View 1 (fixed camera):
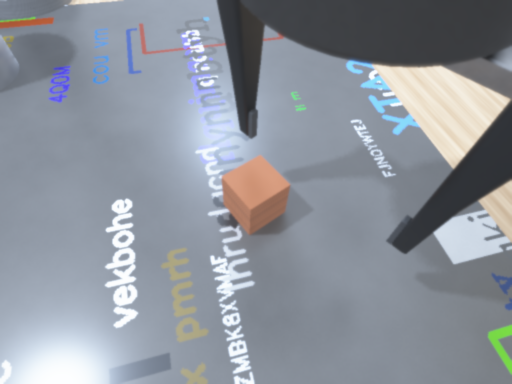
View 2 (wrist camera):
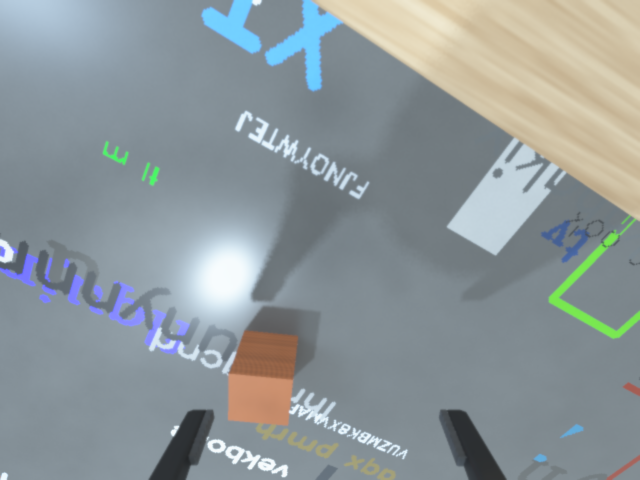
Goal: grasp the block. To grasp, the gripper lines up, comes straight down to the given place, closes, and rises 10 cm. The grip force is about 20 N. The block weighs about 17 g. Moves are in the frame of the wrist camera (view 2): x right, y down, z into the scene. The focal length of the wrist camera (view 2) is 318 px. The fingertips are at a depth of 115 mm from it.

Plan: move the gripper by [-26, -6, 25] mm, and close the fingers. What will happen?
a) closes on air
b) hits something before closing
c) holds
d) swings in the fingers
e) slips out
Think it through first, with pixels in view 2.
Open fingertips: [174, 369] and [358, 369]
Their height above the table: 17 mm
Way in: clear.
The fingers overlap it by 10 mm from their tips.
Width at the pads: 26 mm
Once gripped, the pads press on it about 5° from head-on.
Weight: about 17 g
Center of mass: [265, 375], 7 mm horizontally from the middle of where it's gripped
The pads can hold that.
Answer: c

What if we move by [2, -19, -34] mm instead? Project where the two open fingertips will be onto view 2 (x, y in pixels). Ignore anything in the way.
[176, 412] and [497, 412]

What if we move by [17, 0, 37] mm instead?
[276, 370] and [445, 370]

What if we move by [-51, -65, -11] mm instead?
[46, 231] and [293, 229]

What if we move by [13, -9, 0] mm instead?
[249, 388] and [474, 388]

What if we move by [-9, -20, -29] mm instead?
[147, 398] and [447, 398]

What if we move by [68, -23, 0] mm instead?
[402, 349] and [628, 349]
